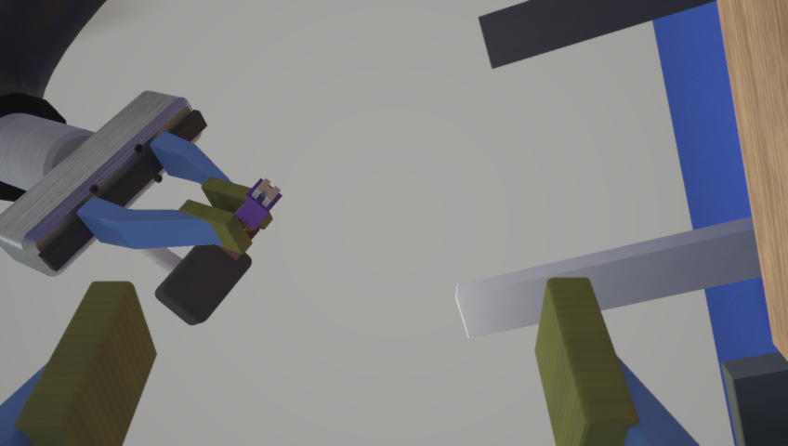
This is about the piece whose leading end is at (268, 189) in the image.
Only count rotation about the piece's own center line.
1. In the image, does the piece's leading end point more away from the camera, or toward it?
toward
